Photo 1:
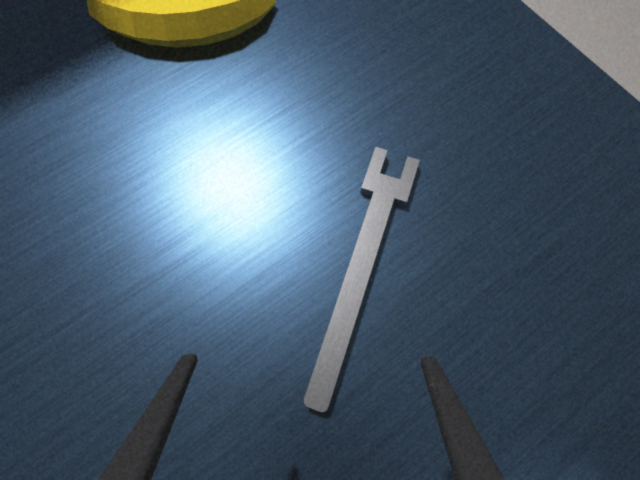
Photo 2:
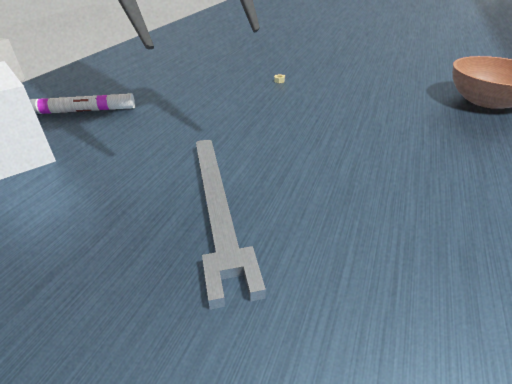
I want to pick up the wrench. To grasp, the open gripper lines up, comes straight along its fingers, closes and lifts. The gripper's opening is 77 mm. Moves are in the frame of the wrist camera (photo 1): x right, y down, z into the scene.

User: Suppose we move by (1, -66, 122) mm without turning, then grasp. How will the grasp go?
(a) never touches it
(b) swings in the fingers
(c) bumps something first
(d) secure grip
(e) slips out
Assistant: c

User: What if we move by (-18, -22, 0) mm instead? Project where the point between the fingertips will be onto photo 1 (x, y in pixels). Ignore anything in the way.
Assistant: (257, 295)

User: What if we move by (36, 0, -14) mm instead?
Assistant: (425, 373)
